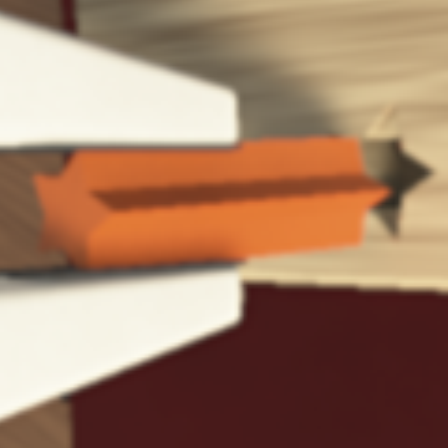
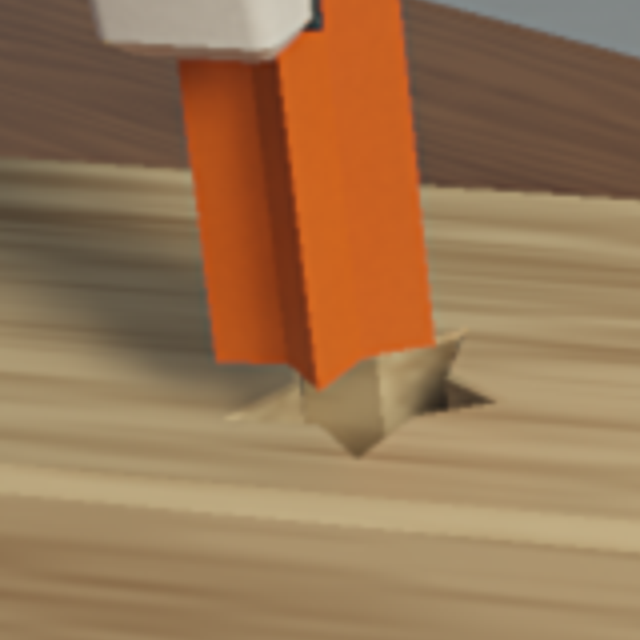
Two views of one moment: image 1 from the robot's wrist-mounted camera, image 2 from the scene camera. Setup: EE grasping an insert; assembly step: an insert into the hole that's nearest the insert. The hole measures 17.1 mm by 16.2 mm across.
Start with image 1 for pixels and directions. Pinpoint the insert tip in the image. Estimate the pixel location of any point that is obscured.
x=345, y=191
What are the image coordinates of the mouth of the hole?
x=376, y=173
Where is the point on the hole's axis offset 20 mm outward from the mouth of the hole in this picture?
x=271, y=174
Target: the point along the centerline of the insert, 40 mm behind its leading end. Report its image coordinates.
x=109, y=210
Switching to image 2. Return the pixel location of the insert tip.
x=329, y=336
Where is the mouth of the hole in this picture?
x=370, y=388
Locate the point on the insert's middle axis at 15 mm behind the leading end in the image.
x=304, y=122
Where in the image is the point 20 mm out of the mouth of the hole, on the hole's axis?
x=342, y=102
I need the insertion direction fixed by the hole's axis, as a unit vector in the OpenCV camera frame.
[0.03, 0.95, 0.31]
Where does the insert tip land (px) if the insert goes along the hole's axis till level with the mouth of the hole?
x=336, y=403
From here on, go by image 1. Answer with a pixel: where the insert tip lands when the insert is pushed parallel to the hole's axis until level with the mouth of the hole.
x=368, y=190
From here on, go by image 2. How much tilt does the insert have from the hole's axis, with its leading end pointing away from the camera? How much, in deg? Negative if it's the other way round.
2
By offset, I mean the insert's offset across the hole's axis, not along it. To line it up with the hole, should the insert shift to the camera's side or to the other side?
the other side
